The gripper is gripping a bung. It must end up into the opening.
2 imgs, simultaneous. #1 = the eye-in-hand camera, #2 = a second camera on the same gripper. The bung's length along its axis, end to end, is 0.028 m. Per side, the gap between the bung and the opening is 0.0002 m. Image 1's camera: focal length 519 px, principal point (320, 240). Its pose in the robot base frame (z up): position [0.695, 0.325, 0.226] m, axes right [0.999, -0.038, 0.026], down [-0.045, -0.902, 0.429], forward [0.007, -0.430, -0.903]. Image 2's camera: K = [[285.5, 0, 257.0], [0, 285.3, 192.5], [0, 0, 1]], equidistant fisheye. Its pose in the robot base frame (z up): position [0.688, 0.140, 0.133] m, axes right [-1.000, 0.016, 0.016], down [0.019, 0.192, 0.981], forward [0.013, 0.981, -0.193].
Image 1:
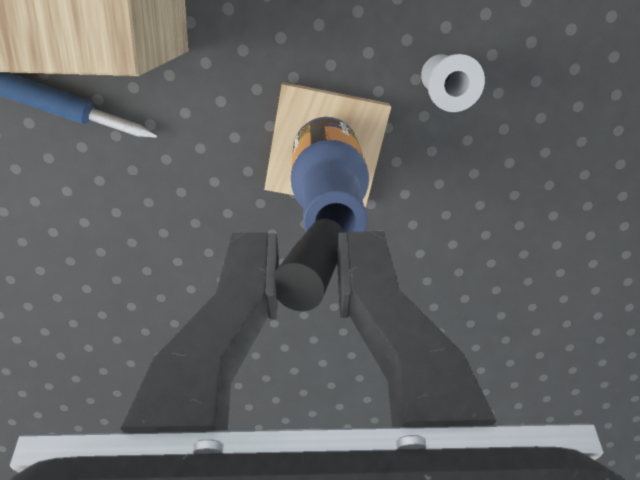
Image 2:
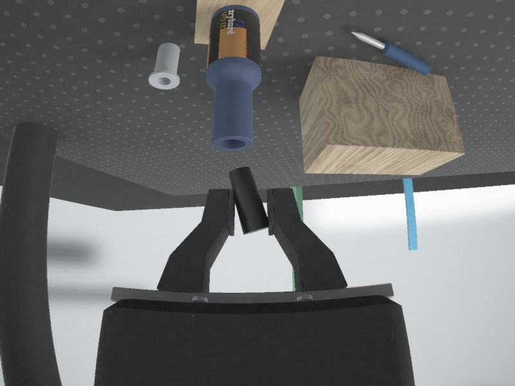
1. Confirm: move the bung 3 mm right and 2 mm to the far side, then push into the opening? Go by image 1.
Not yet. Tilt the bung's back end 16 deg right, pivoting on its leading end. Then make that move, and slide it straight in.
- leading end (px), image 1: (326, 236)
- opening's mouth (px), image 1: (335, 221)
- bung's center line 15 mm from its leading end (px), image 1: (312, 261)
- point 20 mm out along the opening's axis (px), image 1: (339, 252)
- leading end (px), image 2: (239, 170)
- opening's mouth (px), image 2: (232, 144)
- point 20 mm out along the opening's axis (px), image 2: (232, 186)
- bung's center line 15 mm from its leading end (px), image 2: (248, 202)
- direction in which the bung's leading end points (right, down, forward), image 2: [-0.29, -0.94, 0.18]
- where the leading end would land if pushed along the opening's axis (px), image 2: (239, 145)
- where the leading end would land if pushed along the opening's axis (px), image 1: (324, 218)
